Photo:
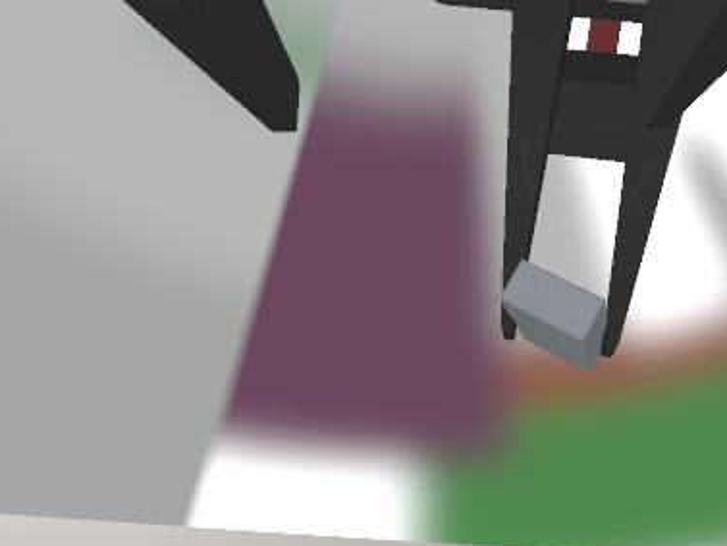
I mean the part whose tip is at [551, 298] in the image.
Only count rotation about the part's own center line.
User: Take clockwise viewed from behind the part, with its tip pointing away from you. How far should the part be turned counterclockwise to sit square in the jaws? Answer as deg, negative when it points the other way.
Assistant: -19.4
